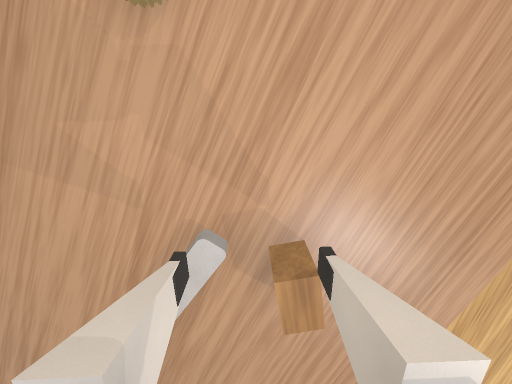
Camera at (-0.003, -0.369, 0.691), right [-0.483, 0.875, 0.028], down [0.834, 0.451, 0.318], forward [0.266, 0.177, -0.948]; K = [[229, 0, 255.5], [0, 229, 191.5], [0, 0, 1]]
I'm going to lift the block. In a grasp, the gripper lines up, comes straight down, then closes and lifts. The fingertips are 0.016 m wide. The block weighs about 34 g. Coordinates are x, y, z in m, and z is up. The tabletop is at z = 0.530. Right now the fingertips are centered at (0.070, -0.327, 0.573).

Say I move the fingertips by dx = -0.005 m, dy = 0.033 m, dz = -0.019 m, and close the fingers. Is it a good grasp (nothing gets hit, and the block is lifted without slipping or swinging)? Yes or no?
Yes
